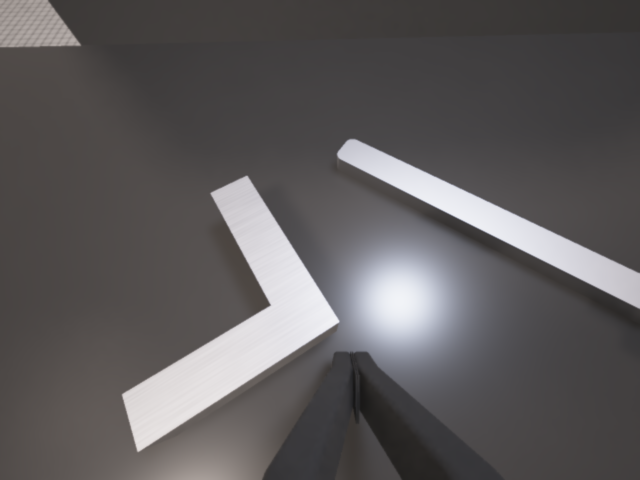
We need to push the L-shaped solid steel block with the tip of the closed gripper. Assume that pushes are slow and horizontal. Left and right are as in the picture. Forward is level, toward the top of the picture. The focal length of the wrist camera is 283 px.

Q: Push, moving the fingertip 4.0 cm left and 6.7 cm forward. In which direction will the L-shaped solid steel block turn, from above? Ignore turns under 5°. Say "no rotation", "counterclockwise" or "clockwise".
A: counterclockwise

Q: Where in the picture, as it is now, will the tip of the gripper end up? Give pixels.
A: [282, 253]

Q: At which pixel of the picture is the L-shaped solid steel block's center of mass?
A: [254, 303]
